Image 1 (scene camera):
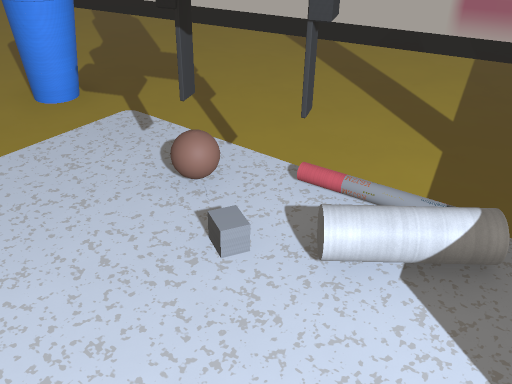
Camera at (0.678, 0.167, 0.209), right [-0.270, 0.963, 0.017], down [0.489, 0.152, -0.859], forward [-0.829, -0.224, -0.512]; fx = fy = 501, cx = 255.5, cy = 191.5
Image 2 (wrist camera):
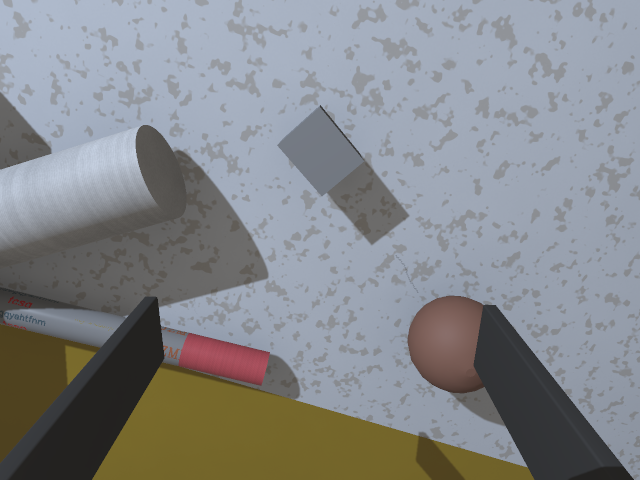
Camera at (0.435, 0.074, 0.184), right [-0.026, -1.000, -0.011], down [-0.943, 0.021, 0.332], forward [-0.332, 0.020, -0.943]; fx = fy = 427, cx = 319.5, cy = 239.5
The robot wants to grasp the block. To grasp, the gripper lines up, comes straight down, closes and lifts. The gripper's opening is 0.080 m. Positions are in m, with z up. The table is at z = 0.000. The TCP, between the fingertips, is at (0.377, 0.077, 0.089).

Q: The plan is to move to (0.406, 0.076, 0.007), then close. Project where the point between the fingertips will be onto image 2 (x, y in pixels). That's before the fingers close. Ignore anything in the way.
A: (322, 164)

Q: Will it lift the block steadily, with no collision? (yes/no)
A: yes

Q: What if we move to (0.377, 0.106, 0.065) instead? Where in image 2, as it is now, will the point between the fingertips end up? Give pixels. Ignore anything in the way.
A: (225, 291)

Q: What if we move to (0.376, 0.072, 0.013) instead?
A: (334, 237)

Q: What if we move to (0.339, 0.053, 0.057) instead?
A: (391, 375)

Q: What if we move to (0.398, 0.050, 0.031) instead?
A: (393, 194)

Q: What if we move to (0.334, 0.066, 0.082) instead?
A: (360, 442)

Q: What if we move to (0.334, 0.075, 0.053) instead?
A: (330, 381)
